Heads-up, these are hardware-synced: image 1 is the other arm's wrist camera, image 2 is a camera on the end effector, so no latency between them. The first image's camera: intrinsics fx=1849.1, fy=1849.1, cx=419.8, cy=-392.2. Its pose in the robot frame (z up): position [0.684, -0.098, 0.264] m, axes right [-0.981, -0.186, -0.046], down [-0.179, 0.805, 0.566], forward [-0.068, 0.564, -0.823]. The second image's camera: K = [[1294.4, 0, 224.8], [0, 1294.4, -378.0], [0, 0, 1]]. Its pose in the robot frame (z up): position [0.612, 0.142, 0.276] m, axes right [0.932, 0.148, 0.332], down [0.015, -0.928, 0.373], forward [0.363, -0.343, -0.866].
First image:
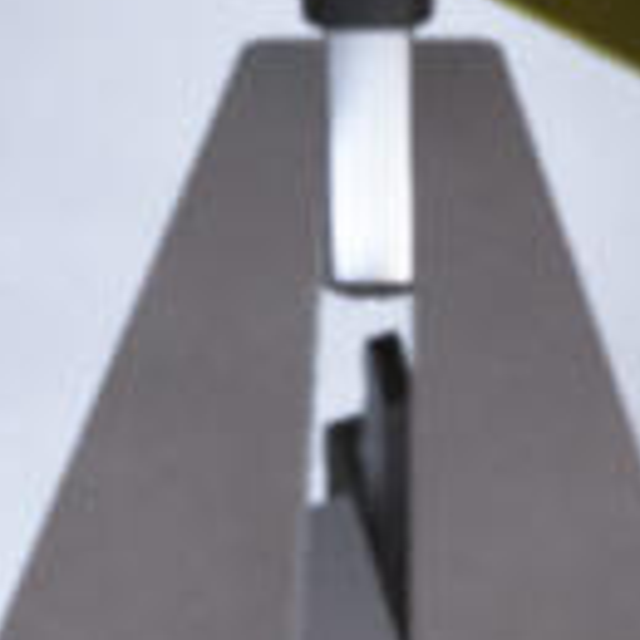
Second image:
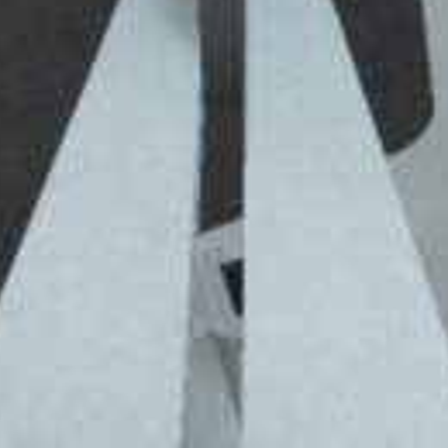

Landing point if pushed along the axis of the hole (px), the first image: (383, 221)
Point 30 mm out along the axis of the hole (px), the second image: (237, 96)
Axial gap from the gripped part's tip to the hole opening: 14.5 mm

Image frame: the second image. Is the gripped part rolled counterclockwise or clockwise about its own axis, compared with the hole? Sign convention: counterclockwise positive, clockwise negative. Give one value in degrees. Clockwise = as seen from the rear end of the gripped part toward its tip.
-19

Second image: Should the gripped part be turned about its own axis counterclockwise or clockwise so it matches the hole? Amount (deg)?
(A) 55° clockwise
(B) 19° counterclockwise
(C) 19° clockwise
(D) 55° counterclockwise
B
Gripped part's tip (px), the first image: (385, 343)
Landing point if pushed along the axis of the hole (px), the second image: (232, 282)
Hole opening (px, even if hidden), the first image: (374, 230)
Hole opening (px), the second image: (240, 286)
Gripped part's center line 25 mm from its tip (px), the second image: (228, 24)
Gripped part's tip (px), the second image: (231, 194)

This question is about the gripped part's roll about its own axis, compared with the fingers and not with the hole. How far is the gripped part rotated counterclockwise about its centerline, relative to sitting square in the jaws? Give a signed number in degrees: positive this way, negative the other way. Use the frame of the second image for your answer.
-1
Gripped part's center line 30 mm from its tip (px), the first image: (387, 557)
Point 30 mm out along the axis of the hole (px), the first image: (379, 467)
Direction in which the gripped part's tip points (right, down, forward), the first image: [0.00, -0.85, -0.53]
